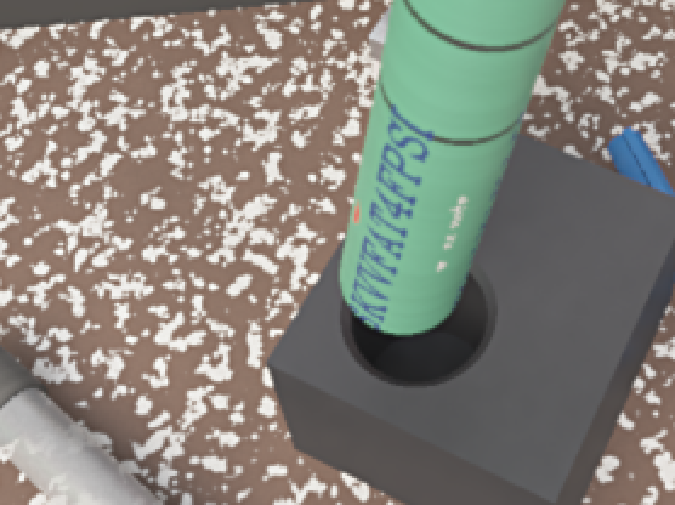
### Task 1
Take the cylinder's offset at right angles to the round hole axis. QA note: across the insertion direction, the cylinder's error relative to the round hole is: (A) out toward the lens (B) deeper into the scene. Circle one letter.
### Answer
A

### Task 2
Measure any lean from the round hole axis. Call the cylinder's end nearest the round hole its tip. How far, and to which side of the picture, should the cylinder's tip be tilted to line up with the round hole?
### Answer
10° to the right

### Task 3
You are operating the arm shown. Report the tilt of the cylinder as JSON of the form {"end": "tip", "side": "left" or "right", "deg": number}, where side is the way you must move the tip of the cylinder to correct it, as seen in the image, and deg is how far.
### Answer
{"end": "tip", "side": "right", "deg": 10}

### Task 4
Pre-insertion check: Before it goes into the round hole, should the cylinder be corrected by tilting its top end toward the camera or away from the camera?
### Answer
Its top end should be tilted 2° away from the camera.

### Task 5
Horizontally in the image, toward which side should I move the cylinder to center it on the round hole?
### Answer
The right.

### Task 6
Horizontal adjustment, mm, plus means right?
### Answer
2 mm
